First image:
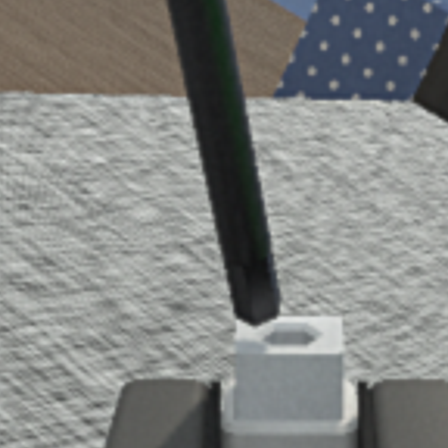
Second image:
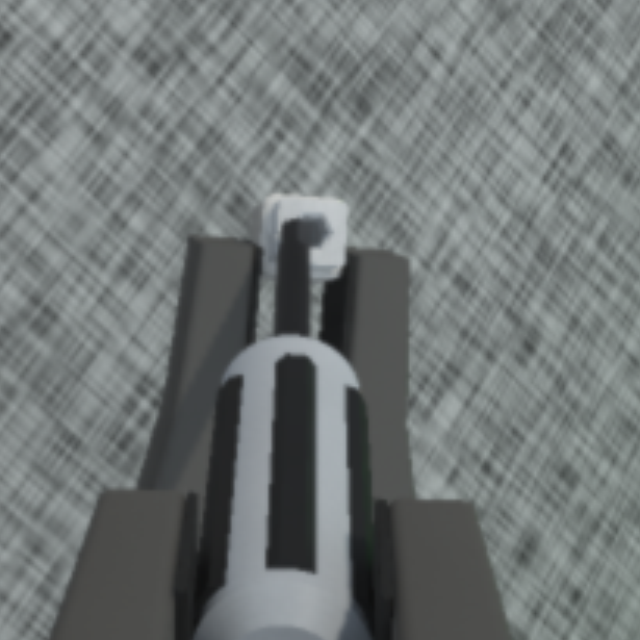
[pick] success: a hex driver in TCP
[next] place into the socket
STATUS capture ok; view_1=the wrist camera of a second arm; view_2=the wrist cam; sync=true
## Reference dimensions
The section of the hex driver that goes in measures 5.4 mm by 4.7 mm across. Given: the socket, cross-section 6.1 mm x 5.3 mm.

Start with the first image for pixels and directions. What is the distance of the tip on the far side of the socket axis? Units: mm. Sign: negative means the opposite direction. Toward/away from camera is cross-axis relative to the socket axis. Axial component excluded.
0
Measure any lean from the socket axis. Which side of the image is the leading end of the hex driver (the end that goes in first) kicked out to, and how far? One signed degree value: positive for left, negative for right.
-7.3°
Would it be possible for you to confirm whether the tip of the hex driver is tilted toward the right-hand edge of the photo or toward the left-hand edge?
It is tilted toward the right-hand edge.
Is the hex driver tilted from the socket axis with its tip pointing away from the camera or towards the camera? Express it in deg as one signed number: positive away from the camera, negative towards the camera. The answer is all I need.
28.8
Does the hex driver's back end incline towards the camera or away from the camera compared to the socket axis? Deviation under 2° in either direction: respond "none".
towards
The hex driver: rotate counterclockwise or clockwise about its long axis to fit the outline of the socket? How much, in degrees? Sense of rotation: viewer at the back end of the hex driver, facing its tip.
22.6° clockwise
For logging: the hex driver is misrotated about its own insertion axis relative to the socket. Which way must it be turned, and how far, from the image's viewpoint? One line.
clockwise 22.6 degrees
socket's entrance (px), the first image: x=289, y=334
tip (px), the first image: x=258, y=309
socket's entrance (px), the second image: x=311, y=231
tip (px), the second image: x=294, y=231
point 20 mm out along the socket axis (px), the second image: x=333, y=220
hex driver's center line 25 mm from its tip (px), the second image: x=292, y=296
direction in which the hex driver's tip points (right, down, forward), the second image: [0.02, -0.28, 0.96]
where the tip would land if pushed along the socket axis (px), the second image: x=292, y=232
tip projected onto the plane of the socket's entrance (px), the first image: x=258, y=335
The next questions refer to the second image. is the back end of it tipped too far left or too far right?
left
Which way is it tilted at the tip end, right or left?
right
